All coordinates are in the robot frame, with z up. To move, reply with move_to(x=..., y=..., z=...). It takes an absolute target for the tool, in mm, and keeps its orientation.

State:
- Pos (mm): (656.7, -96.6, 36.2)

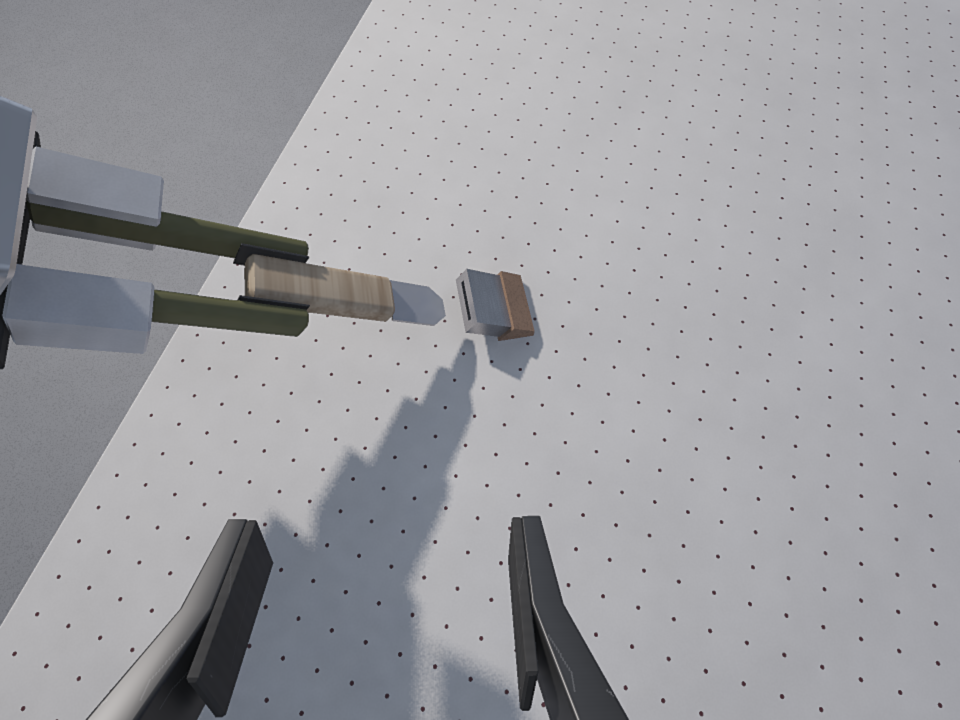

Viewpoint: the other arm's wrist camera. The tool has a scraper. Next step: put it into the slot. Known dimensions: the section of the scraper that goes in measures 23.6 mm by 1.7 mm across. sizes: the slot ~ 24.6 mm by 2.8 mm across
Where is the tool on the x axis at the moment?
656.7 mm

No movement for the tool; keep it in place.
move_to(x=656.7, y=-96.6, z=36.2)
